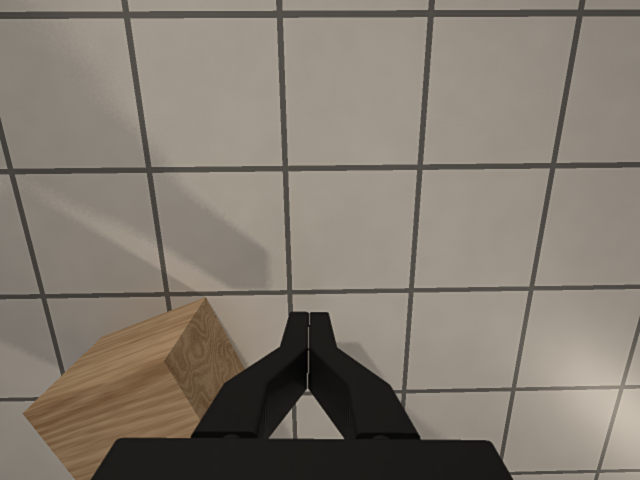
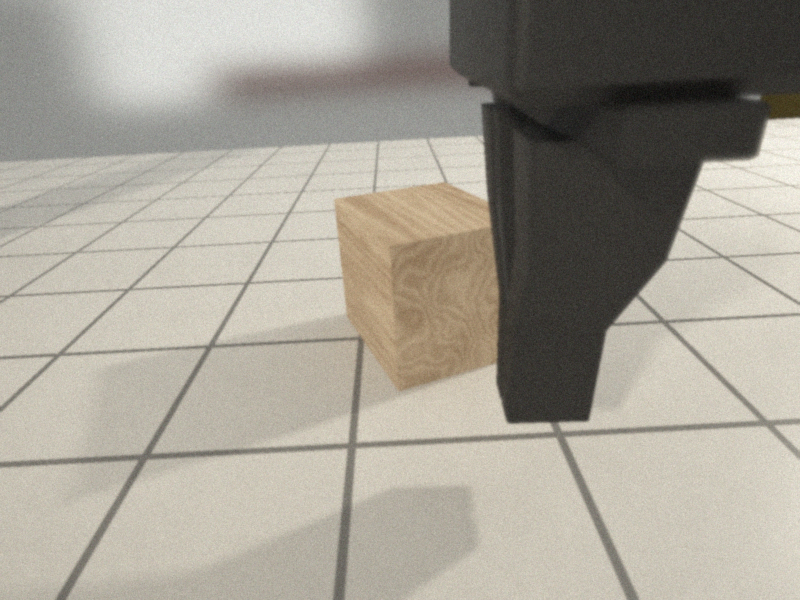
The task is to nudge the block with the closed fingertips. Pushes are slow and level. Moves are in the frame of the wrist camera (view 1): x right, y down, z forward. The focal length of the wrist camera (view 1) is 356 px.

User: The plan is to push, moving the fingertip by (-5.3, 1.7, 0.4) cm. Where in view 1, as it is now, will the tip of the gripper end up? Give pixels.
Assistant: (190, 367)

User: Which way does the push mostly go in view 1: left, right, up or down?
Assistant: left

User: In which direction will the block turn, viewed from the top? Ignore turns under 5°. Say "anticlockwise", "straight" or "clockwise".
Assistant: straight
